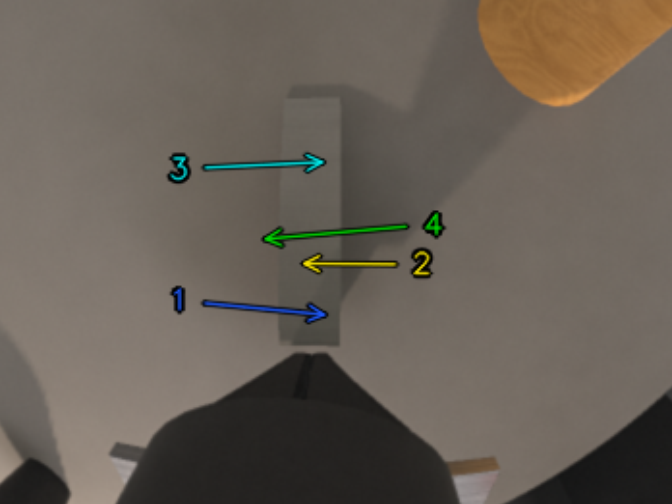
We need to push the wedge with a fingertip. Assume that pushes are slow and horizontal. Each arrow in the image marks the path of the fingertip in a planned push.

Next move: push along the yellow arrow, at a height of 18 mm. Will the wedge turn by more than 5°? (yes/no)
yes
